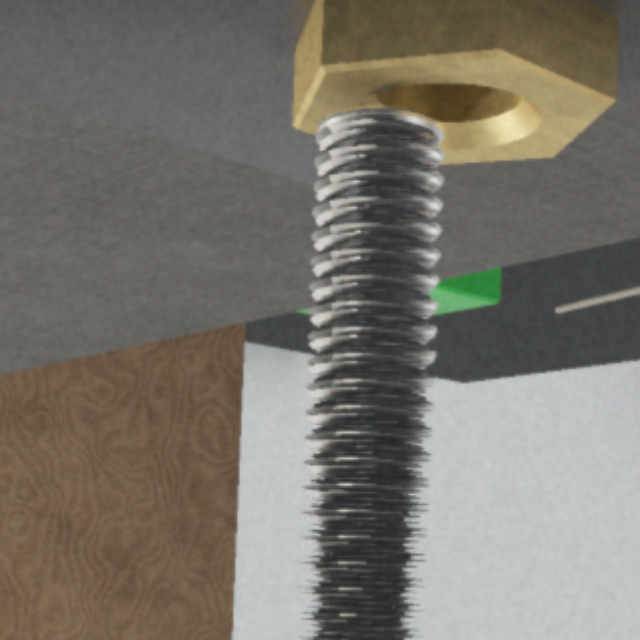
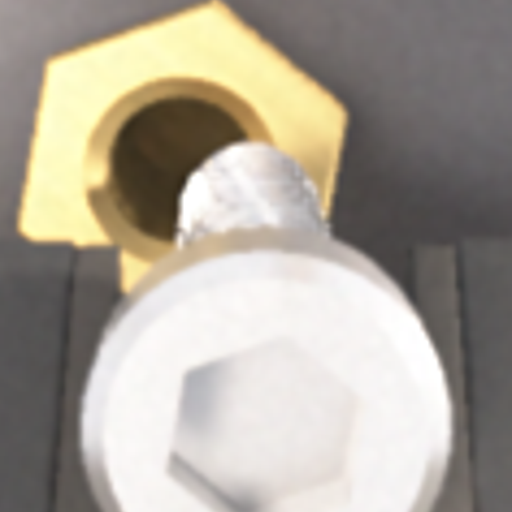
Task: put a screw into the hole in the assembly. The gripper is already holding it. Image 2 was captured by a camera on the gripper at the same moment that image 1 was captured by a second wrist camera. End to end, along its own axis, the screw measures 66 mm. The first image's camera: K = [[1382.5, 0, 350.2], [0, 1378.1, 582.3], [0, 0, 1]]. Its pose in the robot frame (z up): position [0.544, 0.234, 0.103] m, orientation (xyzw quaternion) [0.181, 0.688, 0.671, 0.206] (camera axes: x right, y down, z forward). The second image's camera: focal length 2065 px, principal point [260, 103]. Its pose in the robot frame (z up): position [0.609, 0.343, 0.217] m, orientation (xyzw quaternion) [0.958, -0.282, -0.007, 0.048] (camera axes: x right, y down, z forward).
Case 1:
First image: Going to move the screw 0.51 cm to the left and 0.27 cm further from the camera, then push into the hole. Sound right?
Not yet. That move goes the wrong way. Move the screw 0.51 cm to the right and 0.27 cm further from the camera. Then slide it straight in.
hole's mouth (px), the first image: [448, 118]
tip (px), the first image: [380, 126]
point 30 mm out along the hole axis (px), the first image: [432, 501]
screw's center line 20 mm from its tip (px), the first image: [370, 388]
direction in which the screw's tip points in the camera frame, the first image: [0.04, -1.00, 0.01]
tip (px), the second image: [252, 208]
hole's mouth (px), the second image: [180, 173]
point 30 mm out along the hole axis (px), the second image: [168, 237]
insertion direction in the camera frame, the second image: [-0.01, -0.10, 1.00]
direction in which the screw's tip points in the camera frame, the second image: [-0.01, -0.10, 1.00]
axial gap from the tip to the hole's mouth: 0.17 cm
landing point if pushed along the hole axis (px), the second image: [251, 204]
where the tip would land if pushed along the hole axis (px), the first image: [381, 104]
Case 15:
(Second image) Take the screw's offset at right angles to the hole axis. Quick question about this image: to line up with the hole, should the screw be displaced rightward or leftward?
It should be displaced leftward.
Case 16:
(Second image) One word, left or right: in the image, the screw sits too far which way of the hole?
right
